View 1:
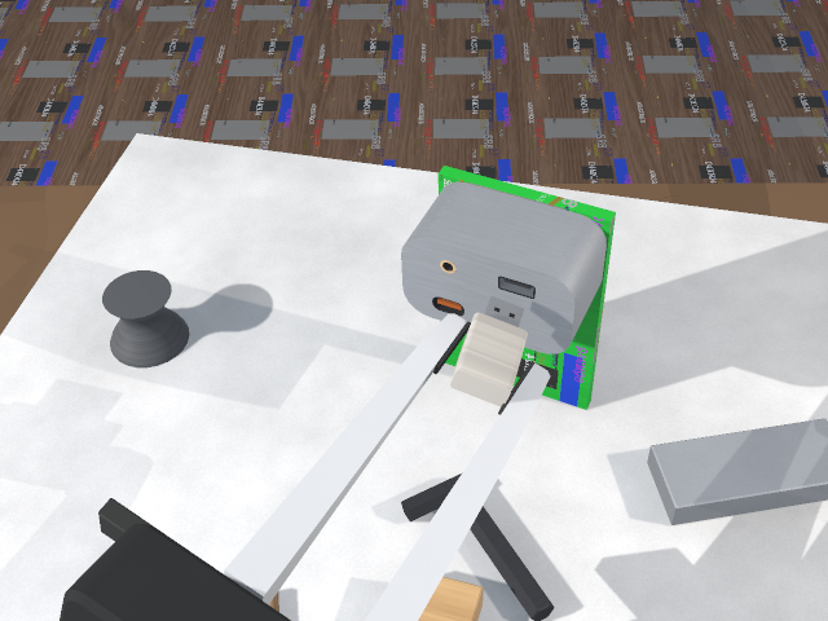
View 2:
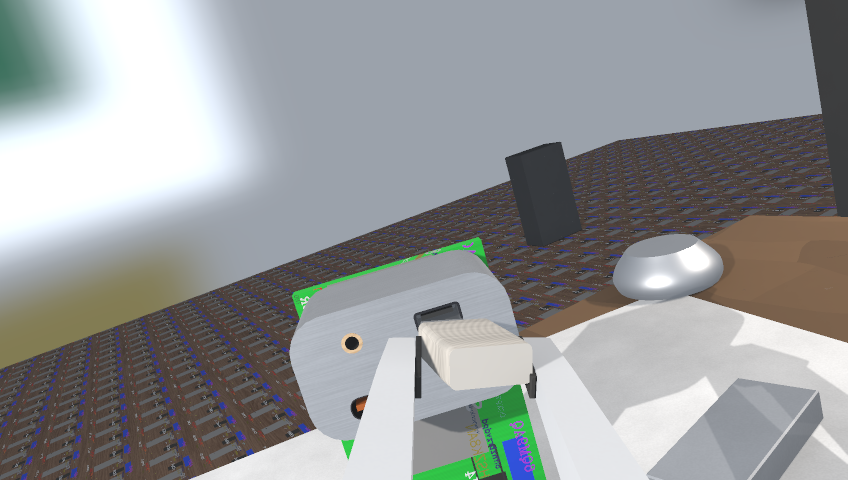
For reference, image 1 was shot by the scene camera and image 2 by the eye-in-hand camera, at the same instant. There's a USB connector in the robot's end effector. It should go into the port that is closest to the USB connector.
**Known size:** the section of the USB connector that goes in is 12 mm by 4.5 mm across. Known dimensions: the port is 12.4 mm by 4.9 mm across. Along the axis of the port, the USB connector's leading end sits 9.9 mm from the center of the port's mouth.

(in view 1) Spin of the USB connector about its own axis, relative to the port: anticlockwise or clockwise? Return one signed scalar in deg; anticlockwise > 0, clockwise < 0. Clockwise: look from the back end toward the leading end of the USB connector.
-16

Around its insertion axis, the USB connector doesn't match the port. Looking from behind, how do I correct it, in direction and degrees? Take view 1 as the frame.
Counter-clockwise by 16°
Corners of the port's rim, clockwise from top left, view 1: (500, 277), (533, 287), (532, 297), (499, 287)
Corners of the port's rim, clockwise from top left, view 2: (415, 315), (456, 303), (460, 318), (420, 331)

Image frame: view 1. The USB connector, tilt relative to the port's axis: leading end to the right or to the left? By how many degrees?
9° left

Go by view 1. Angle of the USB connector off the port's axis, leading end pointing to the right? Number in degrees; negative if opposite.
-9
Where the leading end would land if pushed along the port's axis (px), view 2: (438, 317)
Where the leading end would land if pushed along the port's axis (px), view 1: (516, 287)
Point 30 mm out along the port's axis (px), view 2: (451, 354)
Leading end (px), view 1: (505, 306)
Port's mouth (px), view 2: (438, 317)
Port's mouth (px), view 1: (516, 287)

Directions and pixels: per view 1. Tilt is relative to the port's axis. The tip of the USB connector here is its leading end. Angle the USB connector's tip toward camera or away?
toward
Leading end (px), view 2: (441, 327)
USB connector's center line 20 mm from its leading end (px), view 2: (463, 344)
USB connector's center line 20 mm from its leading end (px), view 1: (493, 345)
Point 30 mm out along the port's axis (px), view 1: (482, 346)

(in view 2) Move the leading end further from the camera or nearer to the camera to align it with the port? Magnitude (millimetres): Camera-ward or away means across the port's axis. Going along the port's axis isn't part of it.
0 mm
